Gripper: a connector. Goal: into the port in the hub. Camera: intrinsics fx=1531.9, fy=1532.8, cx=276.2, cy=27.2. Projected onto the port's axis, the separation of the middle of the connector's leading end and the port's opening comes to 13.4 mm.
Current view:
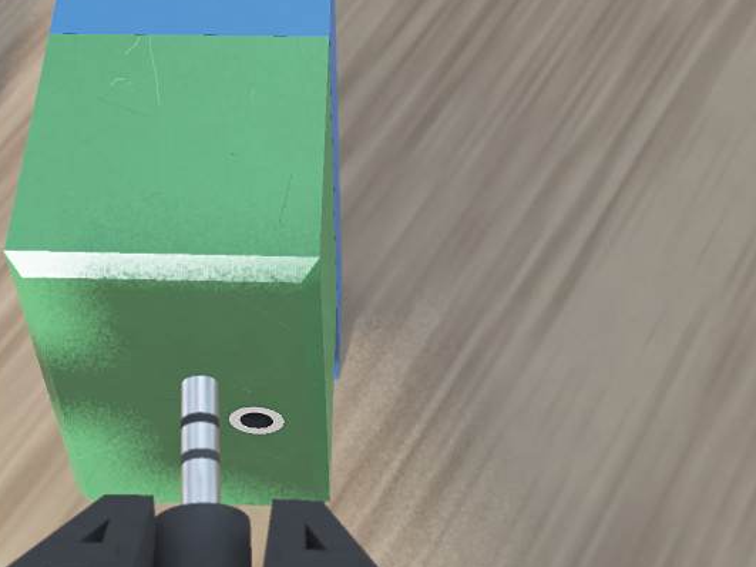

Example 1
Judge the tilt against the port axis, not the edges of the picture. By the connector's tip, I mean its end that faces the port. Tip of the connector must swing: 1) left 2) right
2
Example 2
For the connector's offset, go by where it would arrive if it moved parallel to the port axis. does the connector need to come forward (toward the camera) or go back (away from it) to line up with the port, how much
back, 32.3 mm
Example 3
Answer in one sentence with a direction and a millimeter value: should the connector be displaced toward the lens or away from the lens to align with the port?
It should be displaced 32.3 mm away from the lens.
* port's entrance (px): (256, 420)
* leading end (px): (199, 380)
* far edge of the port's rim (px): (255, 428)
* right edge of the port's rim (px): (273, 421)
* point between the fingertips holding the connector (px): (216, 563)
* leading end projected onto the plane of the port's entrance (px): (211, 259)
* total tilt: 6°
